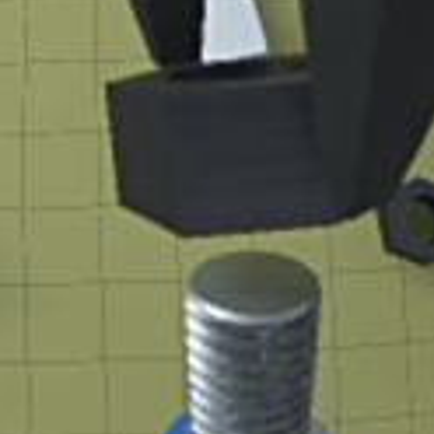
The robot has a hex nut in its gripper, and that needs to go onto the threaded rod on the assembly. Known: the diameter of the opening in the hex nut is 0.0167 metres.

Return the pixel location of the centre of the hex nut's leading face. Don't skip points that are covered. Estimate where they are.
(255, 196)

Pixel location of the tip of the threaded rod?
(253, 281)

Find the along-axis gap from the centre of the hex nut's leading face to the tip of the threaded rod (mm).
10.6 mm

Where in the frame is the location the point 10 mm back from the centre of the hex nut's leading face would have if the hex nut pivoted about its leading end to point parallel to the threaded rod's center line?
(257, 107)

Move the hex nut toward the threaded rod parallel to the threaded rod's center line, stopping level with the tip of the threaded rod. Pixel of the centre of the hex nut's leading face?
(253, 281)

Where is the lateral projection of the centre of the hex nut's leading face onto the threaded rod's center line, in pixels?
(256, 195)

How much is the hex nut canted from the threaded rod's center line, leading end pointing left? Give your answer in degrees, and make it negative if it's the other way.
-6

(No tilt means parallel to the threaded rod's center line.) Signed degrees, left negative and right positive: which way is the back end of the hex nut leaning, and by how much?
-6°

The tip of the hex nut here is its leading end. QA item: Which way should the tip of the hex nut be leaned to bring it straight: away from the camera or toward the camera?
The tip should be leaned 9° away from the camera.

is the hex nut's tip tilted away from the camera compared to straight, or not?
no

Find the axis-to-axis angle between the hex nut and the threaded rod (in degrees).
11°
